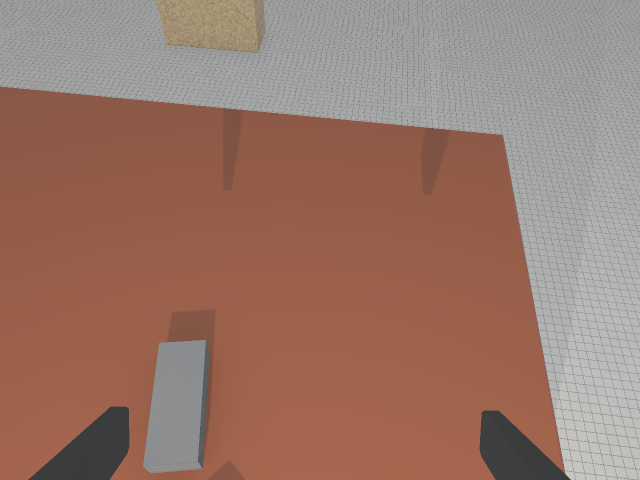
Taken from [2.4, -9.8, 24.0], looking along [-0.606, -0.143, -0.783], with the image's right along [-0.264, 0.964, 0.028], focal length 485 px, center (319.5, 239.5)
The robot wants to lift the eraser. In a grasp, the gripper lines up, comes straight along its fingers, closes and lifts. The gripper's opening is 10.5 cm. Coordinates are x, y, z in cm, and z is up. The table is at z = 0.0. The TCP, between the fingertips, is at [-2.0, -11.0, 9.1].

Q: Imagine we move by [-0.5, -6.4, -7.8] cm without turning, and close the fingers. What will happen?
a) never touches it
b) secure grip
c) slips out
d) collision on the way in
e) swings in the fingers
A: b

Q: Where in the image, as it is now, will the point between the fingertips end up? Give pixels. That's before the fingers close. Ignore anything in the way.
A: [173, 432]

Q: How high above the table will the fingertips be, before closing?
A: 1.3 cm

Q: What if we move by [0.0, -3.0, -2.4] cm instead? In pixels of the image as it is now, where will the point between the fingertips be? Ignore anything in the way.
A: [221, 426]

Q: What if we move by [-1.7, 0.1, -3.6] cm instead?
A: [322, 414]
